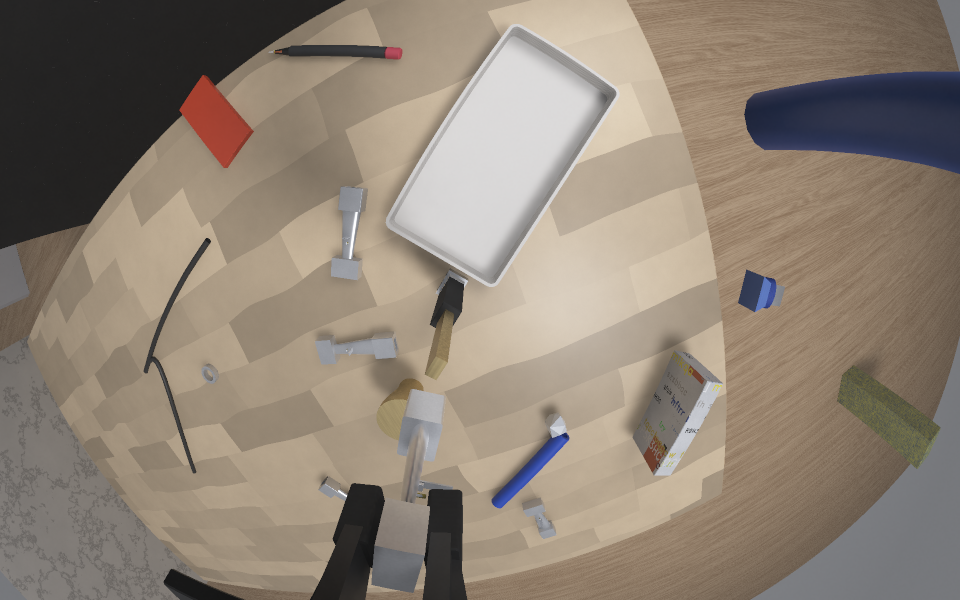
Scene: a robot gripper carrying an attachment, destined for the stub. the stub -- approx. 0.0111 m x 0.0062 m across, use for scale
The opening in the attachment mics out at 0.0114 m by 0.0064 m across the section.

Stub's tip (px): (436, 368)
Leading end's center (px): (424, 410)
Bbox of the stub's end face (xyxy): [424, 356, 447, 380]
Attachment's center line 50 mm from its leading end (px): (406, 505)
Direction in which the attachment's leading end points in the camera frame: [-0.02, -0.31, 0.95]
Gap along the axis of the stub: 24.1 mm
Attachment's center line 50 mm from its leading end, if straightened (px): (406, 505)
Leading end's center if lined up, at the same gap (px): (430, 397)
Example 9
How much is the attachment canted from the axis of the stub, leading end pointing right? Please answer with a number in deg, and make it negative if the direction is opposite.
0.0
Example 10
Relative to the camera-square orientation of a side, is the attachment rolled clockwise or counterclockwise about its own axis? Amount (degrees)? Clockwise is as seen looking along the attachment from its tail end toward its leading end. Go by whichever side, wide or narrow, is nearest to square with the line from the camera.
Clockwise, 0.7°
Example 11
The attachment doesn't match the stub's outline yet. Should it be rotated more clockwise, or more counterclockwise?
It should be rotated more clockwise.
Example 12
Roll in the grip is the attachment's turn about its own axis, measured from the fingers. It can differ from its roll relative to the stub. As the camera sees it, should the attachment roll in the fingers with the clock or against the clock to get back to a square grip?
against the clock
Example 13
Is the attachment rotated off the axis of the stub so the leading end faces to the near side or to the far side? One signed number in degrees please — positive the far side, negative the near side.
0.0
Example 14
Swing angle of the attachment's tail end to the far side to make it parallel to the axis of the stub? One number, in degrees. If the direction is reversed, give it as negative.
0.0
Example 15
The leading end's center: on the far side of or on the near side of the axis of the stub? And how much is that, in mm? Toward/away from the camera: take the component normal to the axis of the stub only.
Far side, 7.1 mm
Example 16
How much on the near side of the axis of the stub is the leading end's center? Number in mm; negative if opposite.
-7.1
